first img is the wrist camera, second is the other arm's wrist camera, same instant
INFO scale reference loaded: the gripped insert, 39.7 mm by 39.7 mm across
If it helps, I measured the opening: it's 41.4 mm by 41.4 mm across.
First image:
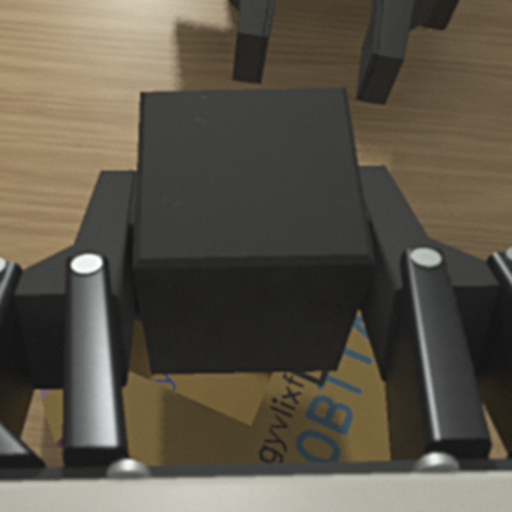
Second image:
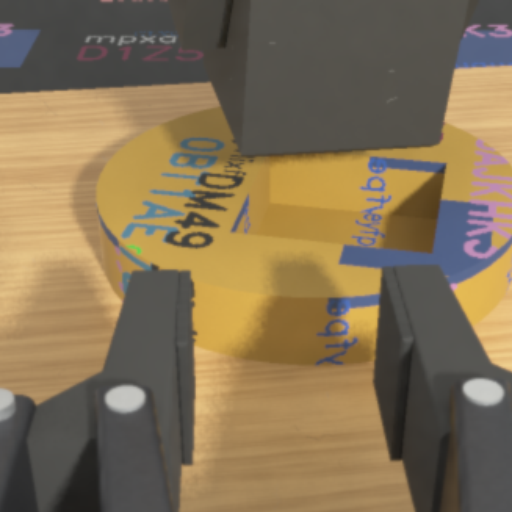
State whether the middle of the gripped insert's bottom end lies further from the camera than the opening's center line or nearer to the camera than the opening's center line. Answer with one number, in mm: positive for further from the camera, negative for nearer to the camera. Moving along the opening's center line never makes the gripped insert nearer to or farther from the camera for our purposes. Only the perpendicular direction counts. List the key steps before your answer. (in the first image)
The first image: bottom at (239, 294), opening at (206, 318)
The second image: bottom at (314, 107), opening at (344, 195)
Let g be the gap along the axis, d the offset away from the first image's camera, and s the offset to the right in the first image
s ≈ 7.0 mm
In the first image it looks 6.3 mm out along the axis: 0.39 g + 0.92 d - 0.04 s = 6.3
In the second image it looks 17.7 mm out along the axis: 0.89 g - 0.46 d - 0.07 s = 17.7
Solving: g = 19.8 mm, d = -1.2 mm
Final answer: -1.2

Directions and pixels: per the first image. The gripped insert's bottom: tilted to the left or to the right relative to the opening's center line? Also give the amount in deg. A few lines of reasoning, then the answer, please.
Bottom at (239, 294)
30 mm back along its center line: (244, 220)
If it were straight, that would be at (253, 229)
The difference has a component of 9.6 px to the left
At about 5.14 px/mm, that's 9.6 / 5.14 = 1.9 mm
Its upper end leans asin(1.9 / 30) = 4° that way, so its bottom points to the right
Final answer: Right, 4°

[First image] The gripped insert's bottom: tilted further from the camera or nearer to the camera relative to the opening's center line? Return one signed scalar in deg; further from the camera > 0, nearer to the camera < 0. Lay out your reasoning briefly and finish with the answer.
If it were straight, the gripped insert would be seen about 25° from end-on
It's seen about 29° from end-on
Its upper end leans 29 - 25 = 4° further from the camera, so its bottom points nearer to the camera
Final answer: -4

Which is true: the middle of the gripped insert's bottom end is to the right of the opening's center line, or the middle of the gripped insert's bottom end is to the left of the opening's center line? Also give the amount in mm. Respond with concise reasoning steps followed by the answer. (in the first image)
Bottom at (239, 294), opening at (206, 318)
Gap along the axis ≈ 19.8 mm
Pushed straight in, it lands at (233, 327)
Its miss has a component of 27.8 px to the right
Scale that way ≈ 3.95 px/mm
Offset = 27.8 / 3.95 = 7.0 mm
Final answer: Right, 7.0 mm

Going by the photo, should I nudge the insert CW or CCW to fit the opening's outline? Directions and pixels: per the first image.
Nudge it 25° CW.

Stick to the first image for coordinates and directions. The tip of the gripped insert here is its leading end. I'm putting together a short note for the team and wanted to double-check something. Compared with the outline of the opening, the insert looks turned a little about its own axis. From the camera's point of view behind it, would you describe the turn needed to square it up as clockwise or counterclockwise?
Clockwise

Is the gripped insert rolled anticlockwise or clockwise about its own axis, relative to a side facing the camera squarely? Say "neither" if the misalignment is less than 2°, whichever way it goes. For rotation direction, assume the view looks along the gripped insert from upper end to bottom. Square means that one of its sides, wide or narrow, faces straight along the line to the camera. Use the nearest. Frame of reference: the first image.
Anticlockwise
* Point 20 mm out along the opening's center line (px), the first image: (210, 284)
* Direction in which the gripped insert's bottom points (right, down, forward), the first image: [0.01, 0.54, 0.84]
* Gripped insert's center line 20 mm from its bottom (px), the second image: (325, 12)
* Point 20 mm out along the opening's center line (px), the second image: (349, 108)
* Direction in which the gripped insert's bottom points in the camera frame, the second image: [-0.05, 0.75, 0.66]
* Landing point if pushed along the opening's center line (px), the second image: (311, 193)
